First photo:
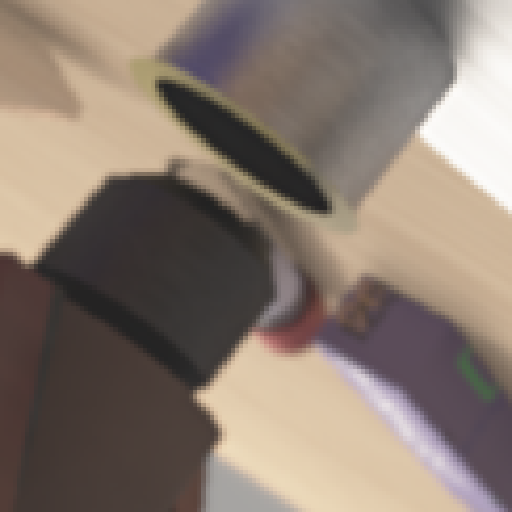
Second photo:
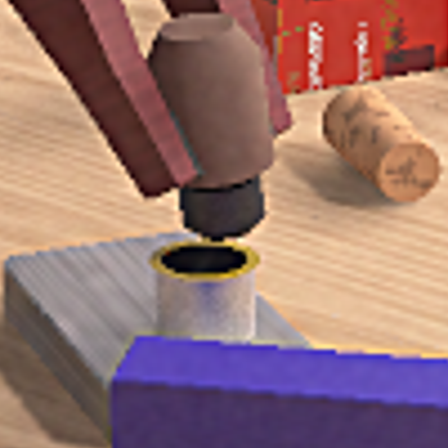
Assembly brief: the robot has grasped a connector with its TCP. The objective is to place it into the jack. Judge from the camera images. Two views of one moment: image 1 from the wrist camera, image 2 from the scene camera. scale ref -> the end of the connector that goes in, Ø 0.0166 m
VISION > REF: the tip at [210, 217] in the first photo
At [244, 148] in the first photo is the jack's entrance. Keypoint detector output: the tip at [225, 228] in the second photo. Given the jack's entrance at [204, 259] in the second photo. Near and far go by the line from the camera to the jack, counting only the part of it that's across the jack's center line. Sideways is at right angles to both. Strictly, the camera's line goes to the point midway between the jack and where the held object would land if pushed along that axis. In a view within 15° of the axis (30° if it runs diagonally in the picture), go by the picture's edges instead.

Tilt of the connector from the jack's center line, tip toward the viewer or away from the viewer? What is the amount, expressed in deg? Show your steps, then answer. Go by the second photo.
If it were straight, the connector would be seen about 69° from end-on
It's seen about 66° from end-on
Its rear end leans 69 - 66 = 3° toward the viewer, so its tip points away from the viewer
So: 3° away
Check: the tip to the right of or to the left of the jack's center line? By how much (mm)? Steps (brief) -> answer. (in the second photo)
Tip at [225, 228], jack at [204, 259]
Gap along the axis ≈ 5.1 mm
Pushed straight in, it lands at [226, 252]
Its miss has a component of 21.8 px to the right
Scale that way ≈ 5.07 px/mm
Offset = 21.8 / 5.07 = 4.3 mm
So: 4.3 mm right
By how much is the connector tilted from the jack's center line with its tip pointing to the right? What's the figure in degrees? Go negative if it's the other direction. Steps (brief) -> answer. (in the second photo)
Tip at [225, 228]
30 mm back along its center line: [205, 88]
If it were straight, that would be at [222, 85]
The difference has a component of 16.9 px to the left
At about 5.14 px/mm, that's 16.9 / 5.14 = 3.3 mm
Its rear end leans asin(3.3 / 30) = 6° that way, so its tip points to the right
So: 6
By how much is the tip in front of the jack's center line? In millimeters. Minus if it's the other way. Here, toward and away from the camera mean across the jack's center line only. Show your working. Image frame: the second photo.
The second photo: tip at [225, 228], jack at [204, 259]
The first photo: tip at [210, 217], jack at [244, 148]
Let g be the gap along the axis, d the offset away from the second photo's camera, and s the offset to the right in the second photo
s ≈ 4.3 mm
In the second photo it looks 6.1 mm out along the axis: 0.93 g + 0.37 d = 6.1
In the first photo it looks 1.5 mm across the axis (right is positive): 0.9 d - 0.43 s = 1.5
Solving: g = 5.1 mm, d = 3.7 mm
So: -3.7
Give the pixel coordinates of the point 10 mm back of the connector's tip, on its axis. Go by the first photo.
[130, 314]
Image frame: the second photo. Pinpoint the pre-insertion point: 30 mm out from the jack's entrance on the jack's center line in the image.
[201, 116]
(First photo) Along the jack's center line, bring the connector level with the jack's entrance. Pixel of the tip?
[250, 170]
